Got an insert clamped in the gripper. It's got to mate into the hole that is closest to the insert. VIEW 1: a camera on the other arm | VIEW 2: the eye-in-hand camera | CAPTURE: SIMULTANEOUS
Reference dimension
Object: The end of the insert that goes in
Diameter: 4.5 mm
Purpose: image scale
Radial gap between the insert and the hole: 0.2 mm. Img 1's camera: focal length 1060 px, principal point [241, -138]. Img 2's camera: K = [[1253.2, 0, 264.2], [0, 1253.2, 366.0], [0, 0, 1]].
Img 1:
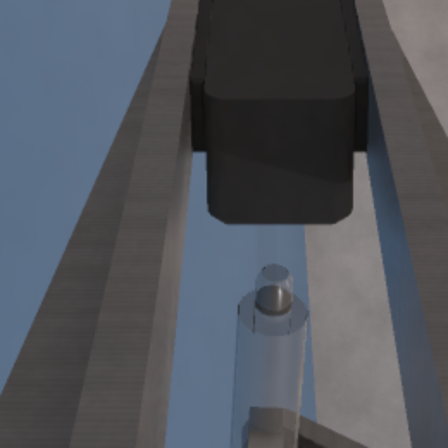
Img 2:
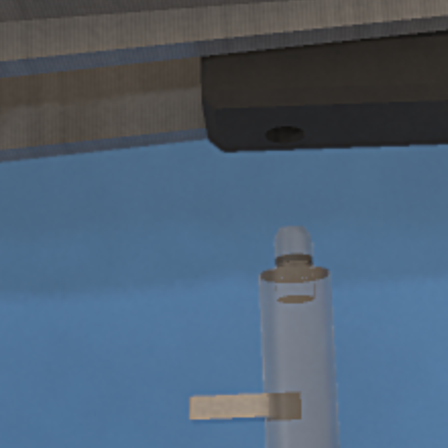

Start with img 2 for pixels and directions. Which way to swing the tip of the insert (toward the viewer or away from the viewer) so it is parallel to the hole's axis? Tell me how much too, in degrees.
away, 4 deg
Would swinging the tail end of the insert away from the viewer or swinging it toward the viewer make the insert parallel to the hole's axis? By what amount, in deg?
toward, 4 deg
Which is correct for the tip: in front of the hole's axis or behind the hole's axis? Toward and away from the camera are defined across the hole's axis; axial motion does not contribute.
in front
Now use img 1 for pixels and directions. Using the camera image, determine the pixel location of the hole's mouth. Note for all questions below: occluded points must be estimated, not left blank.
[264, 182]
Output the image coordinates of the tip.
[275, 272]
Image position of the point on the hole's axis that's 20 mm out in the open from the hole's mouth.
[265, 327]
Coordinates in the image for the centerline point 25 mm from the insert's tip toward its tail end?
[263, 439]
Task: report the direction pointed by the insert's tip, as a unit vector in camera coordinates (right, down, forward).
[0.05, -0.96, -0.29]
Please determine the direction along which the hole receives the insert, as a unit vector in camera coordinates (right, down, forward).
[-0.01, -0.96, -0.28]
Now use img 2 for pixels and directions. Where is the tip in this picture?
[292, 229]
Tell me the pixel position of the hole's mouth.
[284, 134]
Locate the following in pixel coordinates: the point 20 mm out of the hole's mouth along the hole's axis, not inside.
[290, 291]
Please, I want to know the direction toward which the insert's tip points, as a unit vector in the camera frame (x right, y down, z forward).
[-0.04, -0.98, 0.17]
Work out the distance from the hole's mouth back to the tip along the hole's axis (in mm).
13 mm
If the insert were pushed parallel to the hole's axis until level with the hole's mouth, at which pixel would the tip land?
[289, 130]
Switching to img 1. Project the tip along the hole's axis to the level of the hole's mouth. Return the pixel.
[274, 179]
